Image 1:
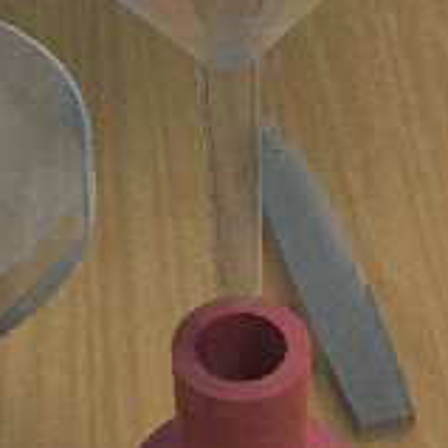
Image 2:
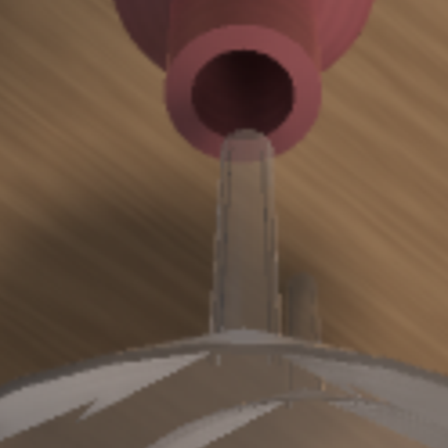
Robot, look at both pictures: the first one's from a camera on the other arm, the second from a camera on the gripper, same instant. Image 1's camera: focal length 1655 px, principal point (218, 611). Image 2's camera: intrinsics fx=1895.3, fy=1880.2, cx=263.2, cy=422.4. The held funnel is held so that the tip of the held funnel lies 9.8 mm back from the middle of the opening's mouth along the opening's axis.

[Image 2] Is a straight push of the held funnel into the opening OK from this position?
Yes. It's lined up and straight, so slide it straight in.
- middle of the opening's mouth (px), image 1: (240, 347)
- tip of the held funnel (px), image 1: (239, 290)
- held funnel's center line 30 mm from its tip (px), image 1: (229, 63)
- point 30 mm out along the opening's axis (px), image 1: (238, 137)
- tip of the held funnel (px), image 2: (246, 151)
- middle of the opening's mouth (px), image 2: (243, 95)
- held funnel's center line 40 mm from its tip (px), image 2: (244, 419)
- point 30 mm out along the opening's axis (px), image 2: (242, 263)
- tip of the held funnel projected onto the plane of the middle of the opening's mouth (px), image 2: (247, 101)
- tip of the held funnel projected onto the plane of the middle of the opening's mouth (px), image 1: (239, 352)
